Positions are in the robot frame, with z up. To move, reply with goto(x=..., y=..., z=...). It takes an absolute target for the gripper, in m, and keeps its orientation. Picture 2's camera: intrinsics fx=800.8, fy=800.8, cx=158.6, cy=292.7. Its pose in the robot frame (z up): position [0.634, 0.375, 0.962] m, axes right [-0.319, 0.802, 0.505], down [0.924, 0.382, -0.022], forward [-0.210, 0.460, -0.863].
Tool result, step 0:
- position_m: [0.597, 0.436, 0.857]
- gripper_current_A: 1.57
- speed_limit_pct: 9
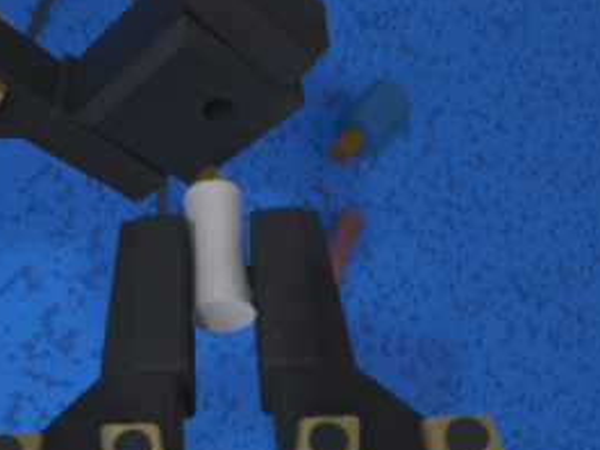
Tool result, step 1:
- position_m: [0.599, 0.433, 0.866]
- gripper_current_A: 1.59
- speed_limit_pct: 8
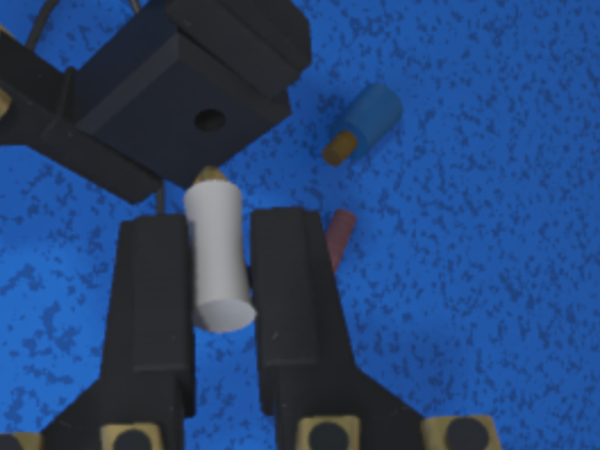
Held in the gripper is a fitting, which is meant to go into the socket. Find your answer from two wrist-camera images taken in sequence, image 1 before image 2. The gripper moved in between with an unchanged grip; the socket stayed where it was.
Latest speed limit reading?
8%
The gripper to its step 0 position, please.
goto(x=0.597, y=0.436, z=0.857)
